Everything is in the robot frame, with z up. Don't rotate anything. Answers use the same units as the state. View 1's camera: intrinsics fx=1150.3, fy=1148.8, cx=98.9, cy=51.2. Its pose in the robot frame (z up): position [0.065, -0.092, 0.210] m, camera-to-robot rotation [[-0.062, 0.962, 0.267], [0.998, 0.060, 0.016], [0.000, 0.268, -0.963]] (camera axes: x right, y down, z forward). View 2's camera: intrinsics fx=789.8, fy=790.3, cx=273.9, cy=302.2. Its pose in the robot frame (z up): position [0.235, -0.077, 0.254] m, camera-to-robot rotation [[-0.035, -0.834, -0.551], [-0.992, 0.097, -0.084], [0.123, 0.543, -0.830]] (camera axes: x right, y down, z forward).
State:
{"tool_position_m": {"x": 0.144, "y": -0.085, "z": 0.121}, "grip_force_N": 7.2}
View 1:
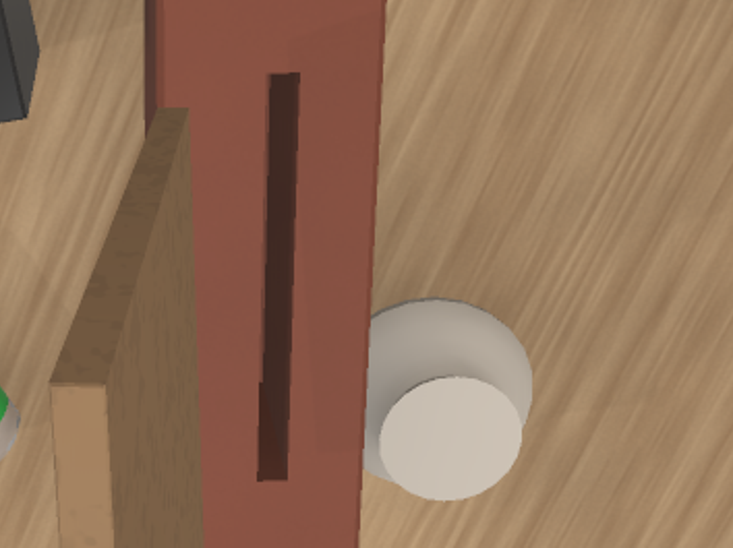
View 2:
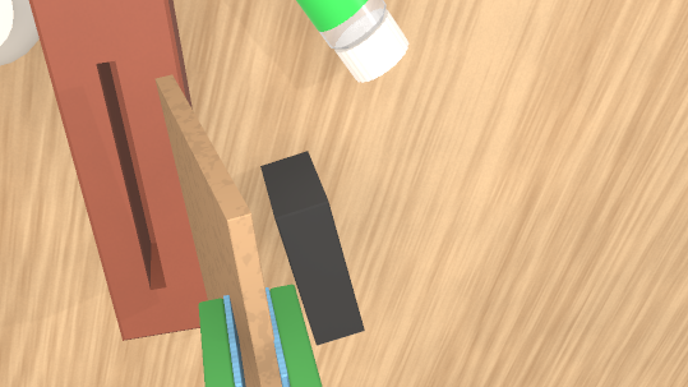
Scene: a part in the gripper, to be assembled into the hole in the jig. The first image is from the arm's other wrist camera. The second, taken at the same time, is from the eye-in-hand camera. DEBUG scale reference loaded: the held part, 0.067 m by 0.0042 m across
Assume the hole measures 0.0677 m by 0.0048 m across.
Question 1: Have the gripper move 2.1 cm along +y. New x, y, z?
{"x": 0.144, "y": -0.064, "z": 0.121}

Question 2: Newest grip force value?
7.2 N

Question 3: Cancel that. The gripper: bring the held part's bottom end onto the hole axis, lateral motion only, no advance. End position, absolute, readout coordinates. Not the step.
{"x": 0.143, "y": -0.070, "z": 0.121}
